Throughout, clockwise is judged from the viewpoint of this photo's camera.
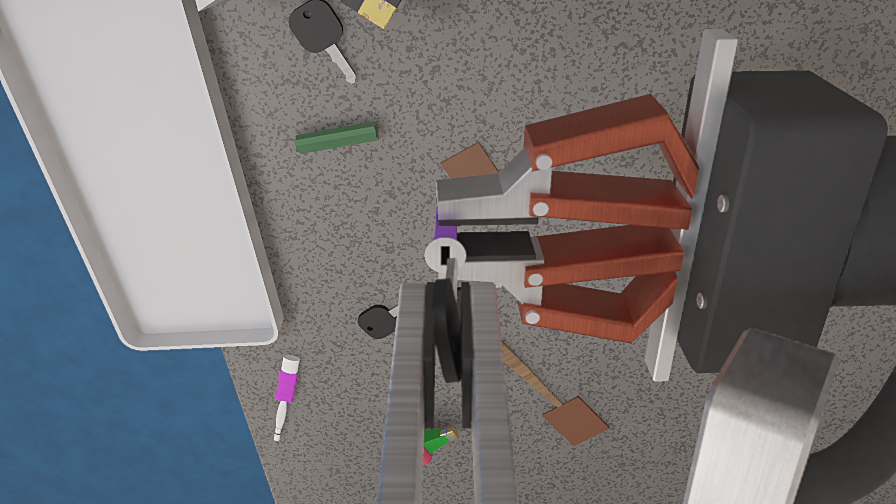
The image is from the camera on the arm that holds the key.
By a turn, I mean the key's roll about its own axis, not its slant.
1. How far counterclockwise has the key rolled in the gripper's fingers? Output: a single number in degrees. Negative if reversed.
10
